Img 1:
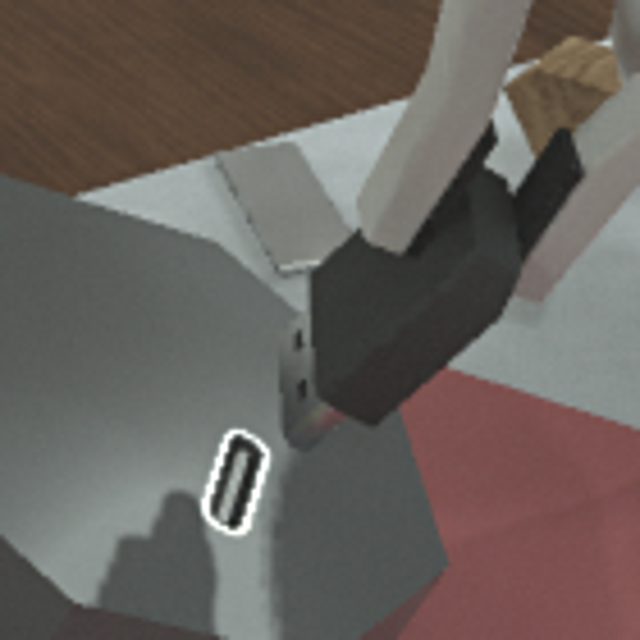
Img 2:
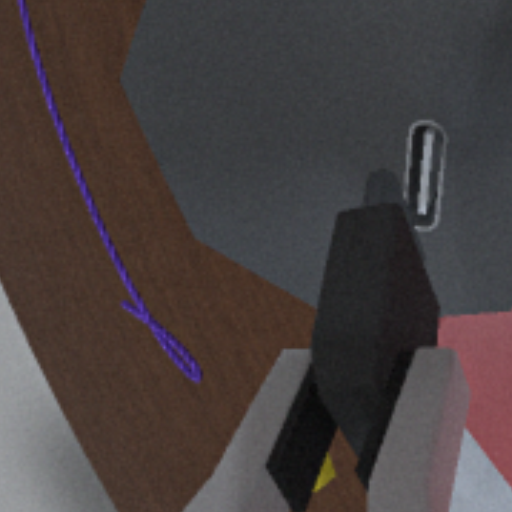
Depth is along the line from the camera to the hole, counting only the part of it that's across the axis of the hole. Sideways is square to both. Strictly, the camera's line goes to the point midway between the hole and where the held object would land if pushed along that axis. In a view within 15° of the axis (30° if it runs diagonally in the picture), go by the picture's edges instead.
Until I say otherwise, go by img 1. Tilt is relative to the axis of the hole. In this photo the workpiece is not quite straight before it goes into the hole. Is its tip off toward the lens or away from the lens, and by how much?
Away from the lens, 3°

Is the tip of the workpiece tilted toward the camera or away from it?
away

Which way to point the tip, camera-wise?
Toward the camera.

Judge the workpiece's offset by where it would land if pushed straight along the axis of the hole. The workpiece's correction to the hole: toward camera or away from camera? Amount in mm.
Toward camera, 2 mm.

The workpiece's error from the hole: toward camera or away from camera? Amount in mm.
Away from camera, 2 mm.

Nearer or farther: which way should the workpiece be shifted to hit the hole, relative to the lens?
Nearer

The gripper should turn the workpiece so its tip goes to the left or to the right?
So the tip goes to the right.

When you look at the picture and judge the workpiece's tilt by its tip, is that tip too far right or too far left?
The tip is too far left.

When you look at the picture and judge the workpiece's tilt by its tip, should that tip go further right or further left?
The tip should go further right.

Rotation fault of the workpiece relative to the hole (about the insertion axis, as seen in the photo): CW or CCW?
CCW

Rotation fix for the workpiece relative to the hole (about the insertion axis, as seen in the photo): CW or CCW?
CW

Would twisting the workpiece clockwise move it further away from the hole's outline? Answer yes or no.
No
